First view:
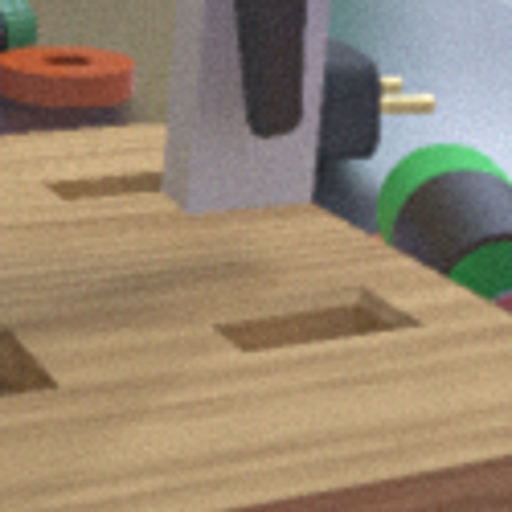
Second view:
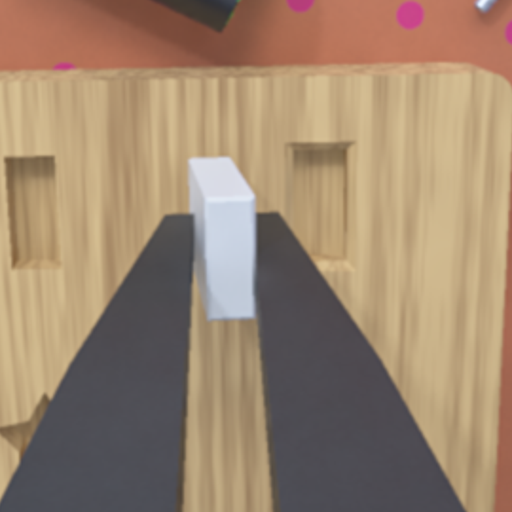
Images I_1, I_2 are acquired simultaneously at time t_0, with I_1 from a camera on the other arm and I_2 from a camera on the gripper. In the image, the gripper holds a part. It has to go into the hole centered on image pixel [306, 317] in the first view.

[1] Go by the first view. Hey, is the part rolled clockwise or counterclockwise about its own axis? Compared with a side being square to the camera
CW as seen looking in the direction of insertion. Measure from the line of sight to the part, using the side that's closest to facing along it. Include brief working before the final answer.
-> Across its leading end, its midline runs from [176, 206] to [292, 194]
Square to the camera, that would run from [169, 191] to [302, 209]
So it's rolled about 31° counterclockwise
So: Counterclockwise
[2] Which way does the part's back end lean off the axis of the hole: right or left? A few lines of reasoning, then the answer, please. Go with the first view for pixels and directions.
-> Leading end at [235, 200]
10 mm back along its center line: [241, 134]
If it were straight, that would be at [238, 132]
The difference has a component of 4.0 px right
At about 6.98 px/mm, that's 4.0 / 6.98 = 0.6 mm
Its back end leans asin(0.6 / 10) = 3° that way, so its leading end points left
So: Right
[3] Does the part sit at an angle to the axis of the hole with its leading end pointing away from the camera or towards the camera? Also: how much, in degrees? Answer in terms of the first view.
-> 4° away
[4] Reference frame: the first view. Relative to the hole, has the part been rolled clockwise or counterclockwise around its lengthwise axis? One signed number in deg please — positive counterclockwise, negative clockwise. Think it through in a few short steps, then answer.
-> Across its leading end, its midline runs from [176, 206] to [292, 194]
Matched to the hole, that would run from [176, 206] to [292, 194]
So it's rolled about 0°
So: 0
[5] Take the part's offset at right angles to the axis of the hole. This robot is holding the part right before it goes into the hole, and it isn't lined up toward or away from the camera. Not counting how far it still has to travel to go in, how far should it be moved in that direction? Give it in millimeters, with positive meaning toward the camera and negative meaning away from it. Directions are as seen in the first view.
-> +20.2 mm
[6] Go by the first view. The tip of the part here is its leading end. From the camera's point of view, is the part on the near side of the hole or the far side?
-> The far side.
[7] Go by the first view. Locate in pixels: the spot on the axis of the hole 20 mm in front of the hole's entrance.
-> [311, 165]
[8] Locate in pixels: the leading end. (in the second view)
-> [209, 209]
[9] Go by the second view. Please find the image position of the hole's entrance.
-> [320, 207]
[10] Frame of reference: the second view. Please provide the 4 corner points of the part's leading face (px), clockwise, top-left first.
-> [191, 161], [226, 160], [227, 256], [193, 257]
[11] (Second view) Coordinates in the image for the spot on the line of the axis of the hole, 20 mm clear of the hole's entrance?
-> [331, 232]
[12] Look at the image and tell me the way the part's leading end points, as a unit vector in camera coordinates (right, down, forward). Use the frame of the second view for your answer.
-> [-0.11, -0.23, 0.97]
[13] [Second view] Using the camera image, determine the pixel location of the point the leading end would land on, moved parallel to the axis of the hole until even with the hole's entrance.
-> [210, 200]
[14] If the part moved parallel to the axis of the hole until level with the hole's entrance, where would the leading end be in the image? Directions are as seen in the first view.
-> [234, 256]
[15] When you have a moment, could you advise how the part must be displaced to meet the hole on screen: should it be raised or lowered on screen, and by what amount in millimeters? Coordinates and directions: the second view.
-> Lowered, 1.6 mm
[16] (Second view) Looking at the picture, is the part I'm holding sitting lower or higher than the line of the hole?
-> higher
